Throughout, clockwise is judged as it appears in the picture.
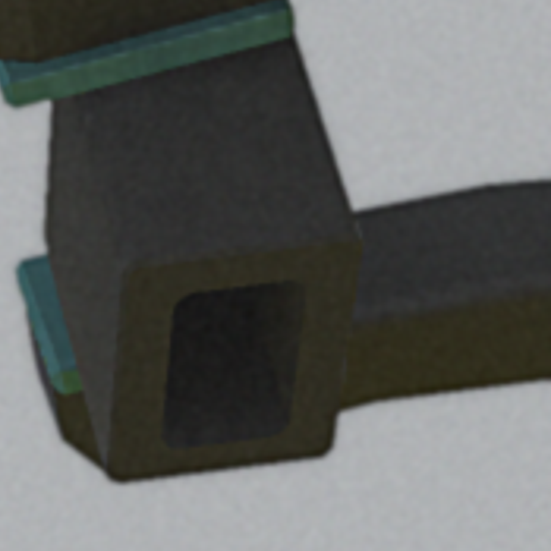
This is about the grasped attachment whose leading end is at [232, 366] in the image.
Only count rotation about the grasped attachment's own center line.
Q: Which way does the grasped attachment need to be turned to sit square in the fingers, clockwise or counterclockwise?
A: Counterclockwise

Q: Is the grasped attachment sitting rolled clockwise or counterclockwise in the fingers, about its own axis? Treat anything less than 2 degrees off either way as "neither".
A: Clockwise
